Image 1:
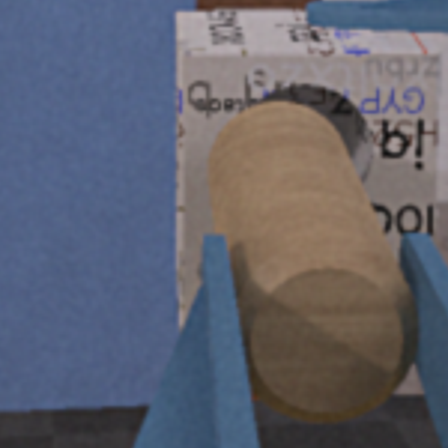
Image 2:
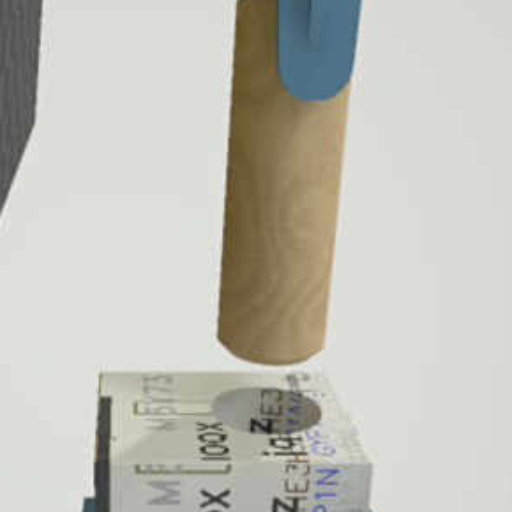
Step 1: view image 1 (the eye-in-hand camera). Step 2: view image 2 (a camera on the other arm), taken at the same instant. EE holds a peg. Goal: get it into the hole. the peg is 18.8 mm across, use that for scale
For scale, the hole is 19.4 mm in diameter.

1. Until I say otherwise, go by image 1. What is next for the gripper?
Shift the peg 4.1 mm right and 2.1 mm to the far side. Then slide it straight in.
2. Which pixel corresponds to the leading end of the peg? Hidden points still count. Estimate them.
[276, 166]
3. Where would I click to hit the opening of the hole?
[303, 151]
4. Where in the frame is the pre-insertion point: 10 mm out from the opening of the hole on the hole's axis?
[310, 173]
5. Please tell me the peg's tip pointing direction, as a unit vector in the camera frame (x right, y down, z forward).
[-0.01, -0.15, 0.99]
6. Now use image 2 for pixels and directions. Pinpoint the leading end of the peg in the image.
[269, 349]
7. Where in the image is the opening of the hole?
[265, 409]
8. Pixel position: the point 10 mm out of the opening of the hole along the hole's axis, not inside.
[268, 356]
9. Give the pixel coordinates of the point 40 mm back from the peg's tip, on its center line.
[287, 118]
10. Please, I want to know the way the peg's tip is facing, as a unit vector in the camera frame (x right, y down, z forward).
[-0.02, 0.94, 0.34]
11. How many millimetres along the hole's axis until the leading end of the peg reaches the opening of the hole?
9.4 mm
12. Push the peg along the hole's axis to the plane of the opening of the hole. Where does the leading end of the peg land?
[266, 398]
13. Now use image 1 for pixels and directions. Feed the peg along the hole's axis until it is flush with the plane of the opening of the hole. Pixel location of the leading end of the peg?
[271, 145]
